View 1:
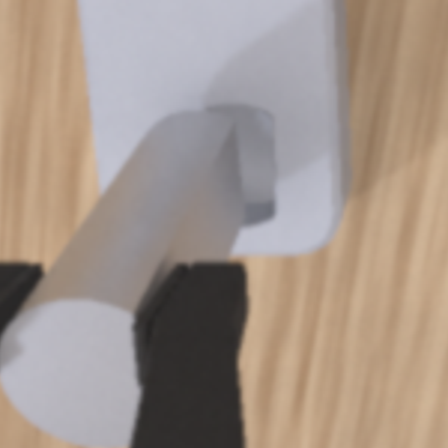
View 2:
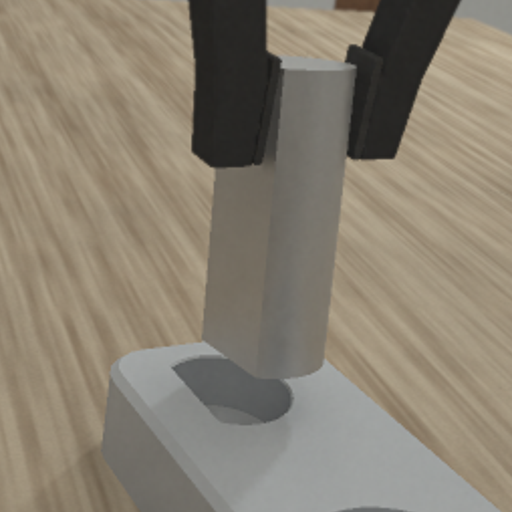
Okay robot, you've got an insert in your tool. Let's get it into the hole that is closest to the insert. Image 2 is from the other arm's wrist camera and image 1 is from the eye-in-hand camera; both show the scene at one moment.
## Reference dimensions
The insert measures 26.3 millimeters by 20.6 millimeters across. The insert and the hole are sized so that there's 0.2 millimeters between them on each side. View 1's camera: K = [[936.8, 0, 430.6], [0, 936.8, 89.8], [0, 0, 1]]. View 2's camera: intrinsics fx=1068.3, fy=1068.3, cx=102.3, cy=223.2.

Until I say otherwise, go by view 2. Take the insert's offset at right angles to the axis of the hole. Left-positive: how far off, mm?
-5.1 mm

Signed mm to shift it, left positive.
5.1 mm

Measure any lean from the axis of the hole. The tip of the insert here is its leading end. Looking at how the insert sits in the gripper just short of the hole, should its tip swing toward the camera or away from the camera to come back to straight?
Its tip should swing 7.1° away from the camera.

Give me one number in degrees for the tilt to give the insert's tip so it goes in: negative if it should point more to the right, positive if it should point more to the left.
+4.1°
